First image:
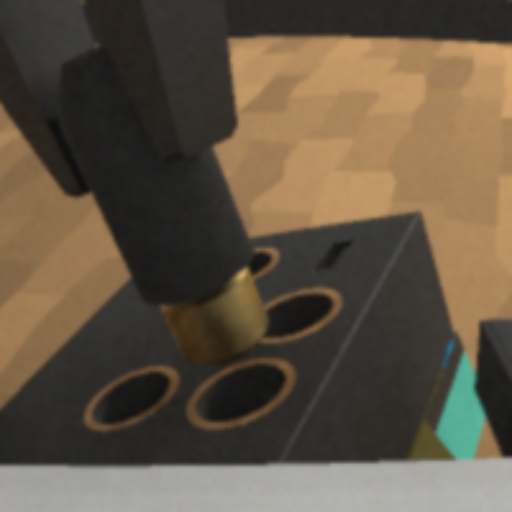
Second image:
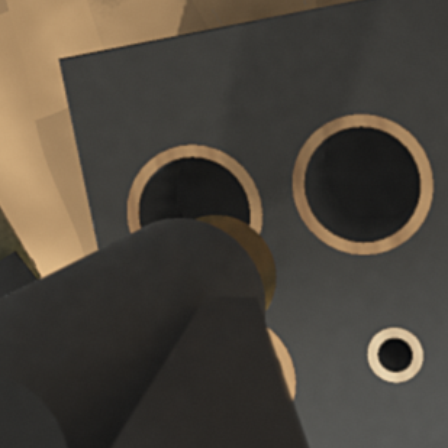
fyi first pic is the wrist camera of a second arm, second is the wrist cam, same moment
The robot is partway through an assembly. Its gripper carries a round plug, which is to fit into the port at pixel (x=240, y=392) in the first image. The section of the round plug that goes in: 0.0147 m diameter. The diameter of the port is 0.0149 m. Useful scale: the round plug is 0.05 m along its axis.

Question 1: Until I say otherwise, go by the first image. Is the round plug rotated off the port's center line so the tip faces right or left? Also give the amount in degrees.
1° right
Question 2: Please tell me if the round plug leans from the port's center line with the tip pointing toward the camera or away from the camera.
Away
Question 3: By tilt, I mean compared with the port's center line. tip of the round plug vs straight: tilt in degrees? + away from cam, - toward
+2°
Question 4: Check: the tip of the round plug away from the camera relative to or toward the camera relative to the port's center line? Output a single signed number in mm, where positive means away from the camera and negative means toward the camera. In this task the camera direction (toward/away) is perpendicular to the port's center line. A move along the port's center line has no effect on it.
8
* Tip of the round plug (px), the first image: [229, 346]
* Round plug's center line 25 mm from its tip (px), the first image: [168, 207]
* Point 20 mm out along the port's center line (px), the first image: [190, 278]
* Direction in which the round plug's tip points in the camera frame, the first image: [0.30, 0.79, 0.53]
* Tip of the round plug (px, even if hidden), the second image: [223, 270]
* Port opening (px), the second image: [194, 213]
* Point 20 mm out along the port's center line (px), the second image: [132, 255]
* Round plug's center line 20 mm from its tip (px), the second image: [160, 320]
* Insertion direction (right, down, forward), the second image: [0.10, -0.06, 0.99]
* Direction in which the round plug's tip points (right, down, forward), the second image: [0.12, -0.03, 0.99]
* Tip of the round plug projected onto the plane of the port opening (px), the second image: [232, 261]
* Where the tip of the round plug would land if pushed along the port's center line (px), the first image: [238, 367]
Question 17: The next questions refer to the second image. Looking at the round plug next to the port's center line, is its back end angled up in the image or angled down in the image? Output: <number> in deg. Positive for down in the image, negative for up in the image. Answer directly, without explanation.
-2
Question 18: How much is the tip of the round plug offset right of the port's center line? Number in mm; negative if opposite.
5
